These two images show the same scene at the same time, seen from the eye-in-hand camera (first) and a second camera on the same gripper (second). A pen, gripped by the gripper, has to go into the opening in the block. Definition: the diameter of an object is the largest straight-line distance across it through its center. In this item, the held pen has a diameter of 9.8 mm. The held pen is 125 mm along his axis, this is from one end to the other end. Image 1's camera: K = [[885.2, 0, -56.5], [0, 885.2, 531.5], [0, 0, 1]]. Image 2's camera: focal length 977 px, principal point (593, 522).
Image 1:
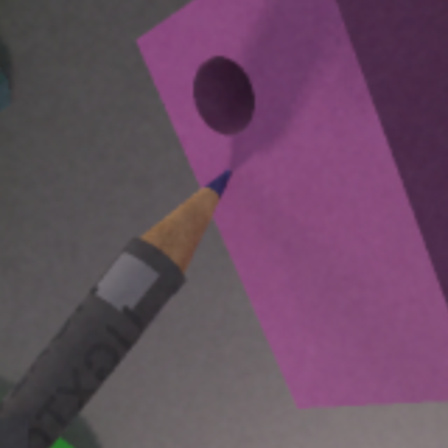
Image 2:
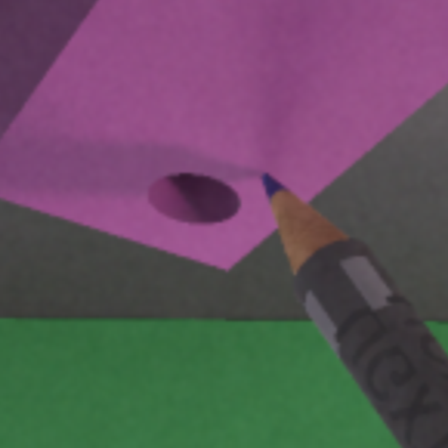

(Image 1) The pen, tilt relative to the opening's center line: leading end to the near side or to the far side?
Near side
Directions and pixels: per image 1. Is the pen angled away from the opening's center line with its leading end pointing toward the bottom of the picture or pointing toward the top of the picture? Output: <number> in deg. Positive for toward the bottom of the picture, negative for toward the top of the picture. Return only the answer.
-19
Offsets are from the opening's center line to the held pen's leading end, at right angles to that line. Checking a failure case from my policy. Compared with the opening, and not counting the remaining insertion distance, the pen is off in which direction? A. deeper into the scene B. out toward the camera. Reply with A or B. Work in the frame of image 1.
A
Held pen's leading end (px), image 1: (229, 171)
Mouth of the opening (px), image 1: (223, 96)
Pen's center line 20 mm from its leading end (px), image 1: (136, 287)
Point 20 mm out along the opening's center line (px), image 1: (115, 165)
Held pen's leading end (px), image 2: (265, 176)
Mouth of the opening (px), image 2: (194, 199)
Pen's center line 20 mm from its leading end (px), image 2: (355, 303)
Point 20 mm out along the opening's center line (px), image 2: (198, 354)
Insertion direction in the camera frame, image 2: [-0.13, -0.96, 0.26]
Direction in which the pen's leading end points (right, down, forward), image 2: [-0.58, -0.78, 0.23]
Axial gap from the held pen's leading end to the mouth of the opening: 0.04 cm
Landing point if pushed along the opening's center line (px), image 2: (264, 173)
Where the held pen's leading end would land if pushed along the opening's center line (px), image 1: (231, 170)
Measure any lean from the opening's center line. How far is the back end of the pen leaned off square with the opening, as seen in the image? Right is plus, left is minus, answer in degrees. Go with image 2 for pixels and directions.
26°
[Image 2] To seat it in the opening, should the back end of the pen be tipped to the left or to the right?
left
